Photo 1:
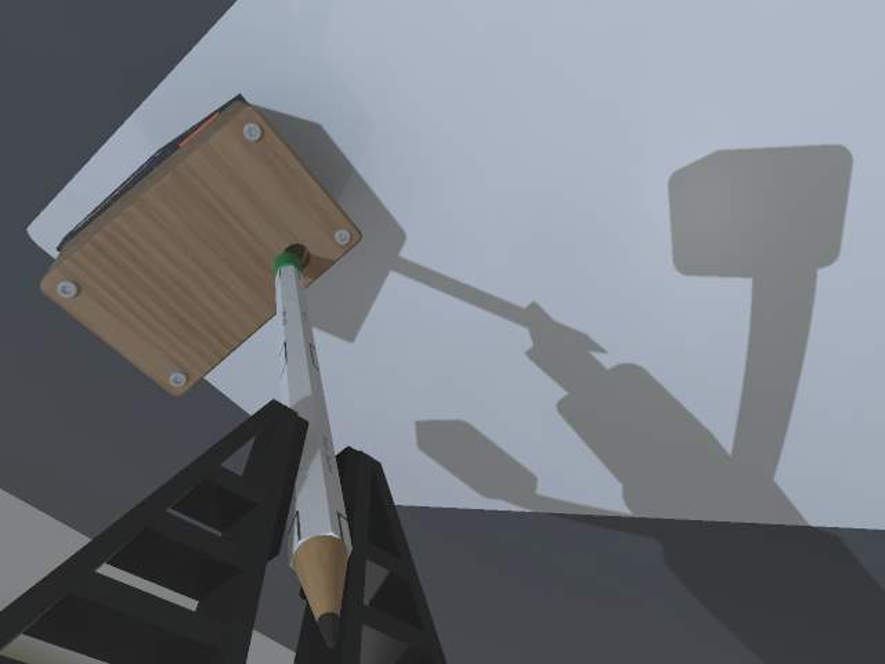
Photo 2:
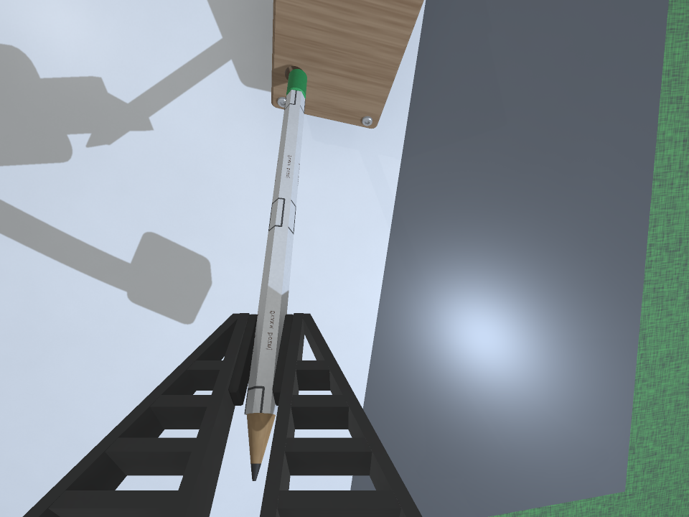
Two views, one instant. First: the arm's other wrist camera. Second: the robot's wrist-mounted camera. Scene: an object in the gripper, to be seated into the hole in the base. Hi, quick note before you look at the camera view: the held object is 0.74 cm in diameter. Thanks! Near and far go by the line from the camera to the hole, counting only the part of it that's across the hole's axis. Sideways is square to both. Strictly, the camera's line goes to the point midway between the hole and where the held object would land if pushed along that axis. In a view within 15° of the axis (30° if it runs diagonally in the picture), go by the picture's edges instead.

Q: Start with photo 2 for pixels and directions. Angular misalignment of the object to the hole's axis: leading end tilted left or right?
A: left
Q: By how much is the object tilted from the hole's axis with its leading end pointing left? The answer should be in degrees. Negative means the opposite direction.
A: 3
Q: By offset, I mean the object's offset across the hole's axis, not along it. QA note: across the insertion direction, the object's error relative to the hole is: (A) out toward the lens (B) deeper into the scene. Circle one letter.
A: A
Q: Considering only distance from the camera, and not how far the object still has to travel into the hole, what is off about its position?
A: It is too close to the camera
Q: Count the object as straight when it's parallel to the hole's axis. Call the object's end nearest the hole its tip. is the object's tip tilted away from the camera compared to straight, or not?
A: yes
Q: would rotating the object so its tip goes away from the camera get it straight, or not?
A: no
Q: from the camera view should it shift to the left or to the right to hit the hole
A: to the left
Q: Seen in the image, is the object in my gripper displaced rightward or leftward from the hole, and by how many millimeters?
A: Rightward, 1.3 mm
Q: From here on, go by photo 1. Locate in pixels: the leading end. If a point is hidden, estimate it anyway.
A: x=287, y=263
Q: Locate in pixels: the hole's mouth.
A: x=296, y=257
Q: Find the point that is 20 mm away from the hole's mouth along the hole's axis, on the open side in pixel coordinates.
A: x=308, y=275
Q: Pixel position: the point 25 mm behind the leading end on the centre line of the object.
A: x=290, y=289
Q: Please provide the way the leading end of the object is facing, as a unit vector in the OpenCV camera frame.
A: [-0.25, -0.37, 0.89]
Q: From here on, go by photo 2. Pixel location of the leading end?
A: x=298, y=76
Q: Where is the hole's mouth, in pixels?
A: x=294, y=75
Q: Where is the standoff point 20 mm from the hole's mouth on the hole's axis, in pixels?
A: x=287, y=109
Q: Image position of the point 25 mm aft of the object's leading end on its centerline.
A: x=293, y=117
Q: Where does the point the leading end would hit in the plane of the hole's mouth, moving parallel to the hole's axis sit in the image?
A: x=299, y=69
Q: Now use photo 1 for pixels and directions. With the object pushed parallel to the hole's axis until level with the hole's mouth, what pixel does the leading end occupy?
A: x=285, y=260
